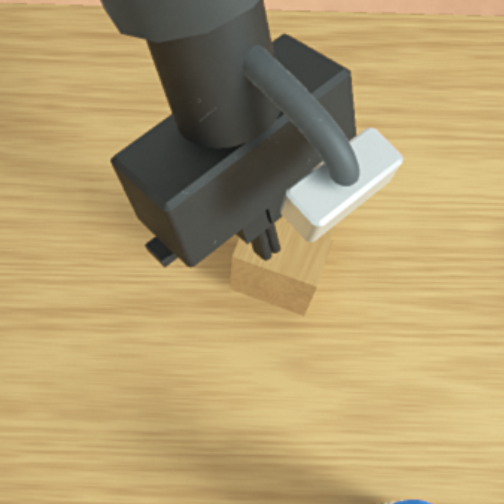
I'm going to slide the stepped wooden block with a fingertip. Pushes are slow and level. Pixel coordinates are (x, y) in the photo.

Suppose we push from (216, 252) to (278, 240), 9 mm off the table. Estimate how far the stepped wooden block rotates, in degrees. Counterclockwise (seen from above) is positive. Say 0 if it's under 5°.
-33

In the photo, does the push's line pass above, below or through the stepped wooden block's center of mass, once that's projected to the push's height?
Above it

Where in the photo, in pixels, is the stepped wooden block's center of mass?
(282, 256)
